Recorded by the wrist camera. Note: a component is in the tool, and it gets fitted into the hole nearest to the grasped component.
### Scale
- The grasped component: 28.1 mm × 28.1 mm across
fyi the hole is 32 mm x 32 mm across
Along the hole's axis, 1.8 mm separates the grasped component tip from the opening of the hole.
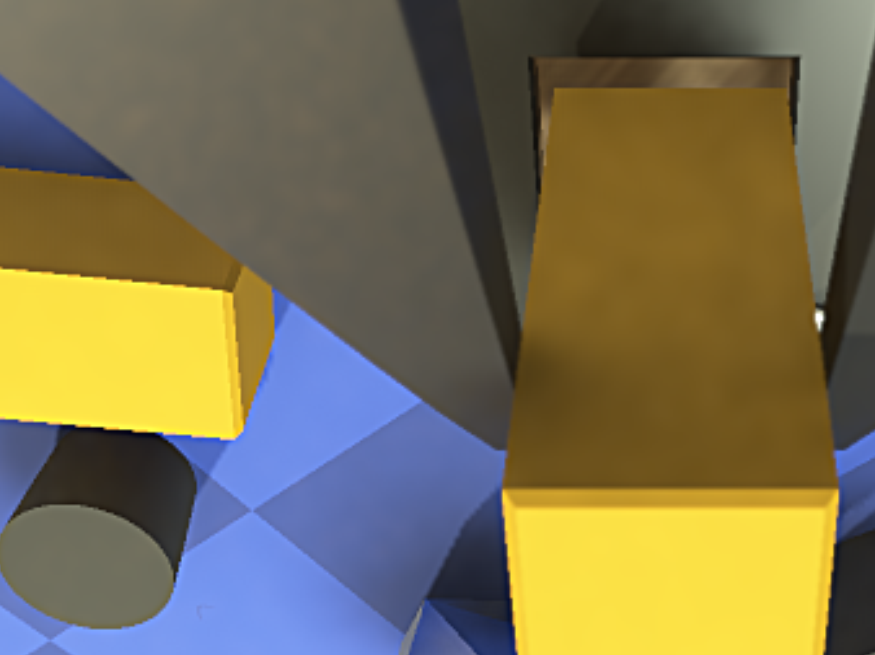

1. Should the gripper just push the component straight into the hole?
Yes. It's lined up and straight, so guide it straight in.
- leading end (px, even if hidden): [670, 186]
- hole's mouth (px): [664, 177]
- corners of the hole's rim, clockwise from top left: [532, 59], [795, 59], [783, 283], [546, 283]
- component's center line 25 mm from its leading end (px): [670, 293]
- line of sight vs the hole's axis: 28.8°
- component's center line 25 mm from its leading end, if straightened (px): [671, 294]
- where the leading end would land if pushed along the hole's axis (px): [670, 179]
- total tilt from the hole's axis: 0.3°
